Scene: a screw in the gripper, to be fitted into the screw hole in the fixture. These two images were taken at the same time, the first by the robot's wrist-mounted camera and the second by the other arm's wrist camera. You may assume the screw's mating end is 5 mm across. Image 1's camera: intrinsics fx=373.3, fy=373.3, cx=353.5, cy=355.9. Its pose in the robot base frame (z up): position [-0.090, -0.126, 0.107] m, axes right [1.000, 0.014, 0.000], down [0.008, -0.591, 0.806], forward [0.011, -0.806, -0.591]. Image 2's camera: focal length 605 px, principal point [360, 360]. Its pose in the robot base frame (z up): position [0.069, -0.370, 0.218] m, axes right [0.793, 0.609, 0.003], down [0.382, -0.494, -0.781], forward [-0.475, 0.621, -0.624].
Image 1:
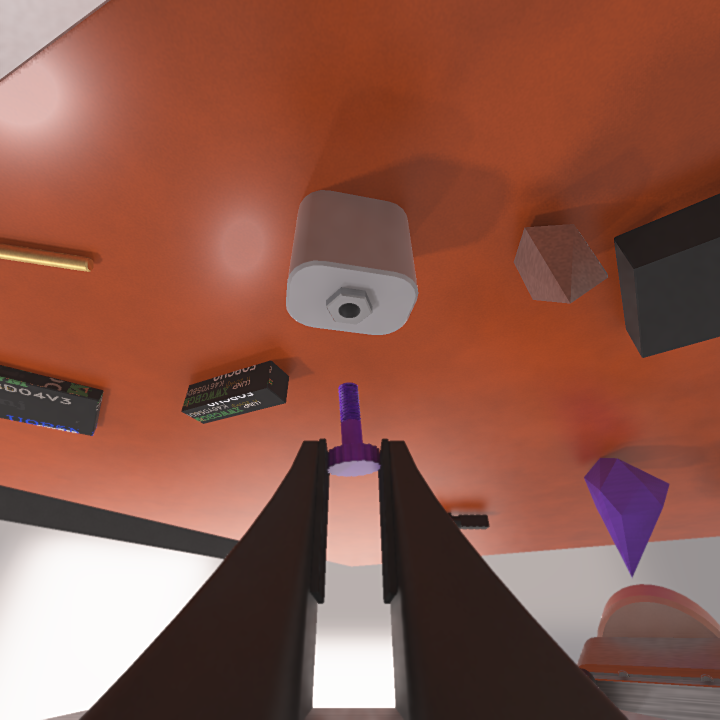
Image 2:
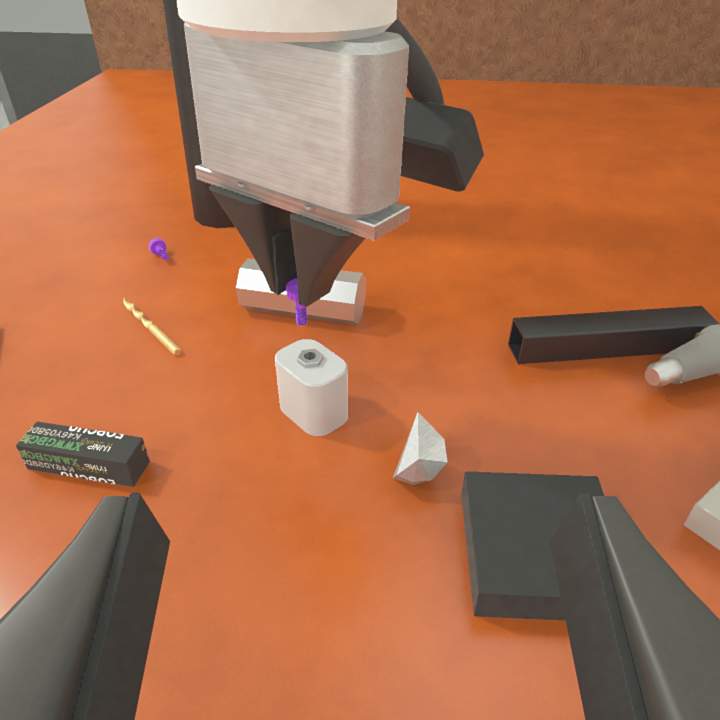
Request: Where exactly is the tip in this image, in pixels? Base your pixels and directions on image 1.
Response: [348, 386]

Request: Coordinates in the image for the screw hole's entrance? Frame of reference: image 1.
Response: [349, 310]

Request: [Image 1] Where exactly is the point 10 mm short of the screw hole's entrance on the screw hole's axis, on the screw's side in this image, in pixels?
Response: [349, 339]

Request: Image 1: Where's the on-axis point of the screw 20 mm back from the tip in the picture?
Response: [354, 466]

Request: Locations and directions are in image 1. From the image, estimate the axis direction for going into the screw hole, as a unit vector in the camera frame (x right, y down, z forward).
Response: [0.00, -0.81, 0.59]

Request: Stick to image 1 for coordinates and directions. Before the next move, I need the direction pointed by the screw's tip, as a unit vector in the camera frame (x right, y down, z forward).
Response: [-0.07, -0.84, 0.54]

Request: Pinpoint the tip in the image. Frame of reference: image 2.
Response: [301, 322]

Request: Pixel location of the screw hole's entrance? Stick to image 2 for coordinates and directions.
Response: [310, 355]

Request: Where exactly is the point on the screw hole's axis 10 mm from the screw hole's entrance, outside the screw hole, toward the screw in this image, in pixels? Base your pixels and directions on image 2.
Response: [309, 339]

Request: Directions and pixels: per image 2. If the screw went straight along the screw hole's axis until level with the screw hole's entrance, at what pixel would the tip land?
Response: [304, 359]

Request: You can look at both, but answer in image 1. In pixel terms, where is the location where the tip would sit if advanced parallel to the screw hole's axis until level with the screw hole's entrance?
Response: [348, 320]

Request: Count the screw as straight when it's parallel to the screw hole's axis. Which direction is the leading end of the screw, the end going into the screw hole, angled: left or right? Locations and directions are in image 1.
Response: left

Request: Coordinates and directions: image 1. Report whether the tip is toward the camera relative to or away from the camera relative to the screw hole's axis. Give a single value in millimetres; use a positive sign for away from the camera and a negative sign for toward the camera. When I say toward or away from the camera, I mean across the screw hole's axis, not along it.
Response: 4.0

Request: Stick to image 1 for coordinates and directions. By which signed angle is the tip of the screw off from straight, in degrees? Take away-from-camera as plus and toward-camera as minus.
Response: -4°

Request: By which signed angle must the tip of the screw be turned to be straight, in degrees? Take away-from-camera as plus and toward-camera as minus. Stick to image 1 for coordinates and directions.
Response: +4°

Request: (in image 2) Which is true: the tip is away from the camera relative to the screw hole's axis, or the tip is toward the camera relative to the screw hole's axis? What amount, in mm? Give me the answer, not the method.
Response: toward, 2.8 mm

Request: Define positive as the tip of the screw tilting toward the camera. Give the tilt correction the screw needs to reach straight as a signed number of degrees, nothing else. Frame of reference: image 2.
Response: 6

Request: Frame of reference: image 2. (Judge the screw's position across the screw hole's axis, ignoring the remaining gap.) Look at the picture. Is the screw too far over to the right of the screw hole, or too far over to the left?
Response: left
